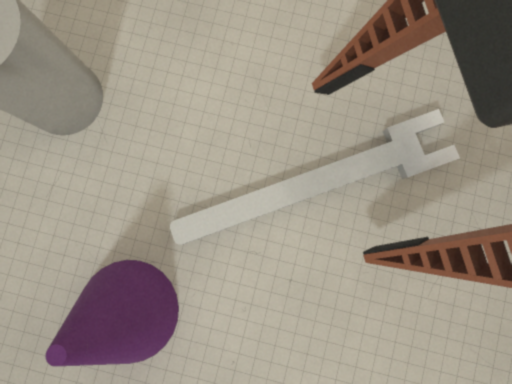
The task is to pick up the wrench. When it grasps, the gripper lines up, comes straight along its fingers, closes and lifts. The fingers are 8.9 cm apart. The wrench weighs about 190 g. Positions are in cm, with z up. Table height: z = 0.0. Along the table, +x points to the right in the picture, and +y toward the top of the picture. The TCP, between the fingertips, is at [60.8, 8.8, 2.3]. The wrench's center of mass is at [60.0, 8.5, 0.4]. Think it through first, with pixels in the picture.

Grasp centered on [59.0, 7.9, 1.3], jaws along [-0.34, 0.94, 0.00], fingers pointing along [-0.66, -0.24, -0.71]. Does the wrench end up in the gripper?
Open fingertips: [282, 117] and [338, 262]
Their height above the table: 1.3 cm
Way in: clear.
The fingers overlap it by 0.1 cm from their tips.
They meet a corner or a slope.
That's too steep for friction to hold.
Answer: No
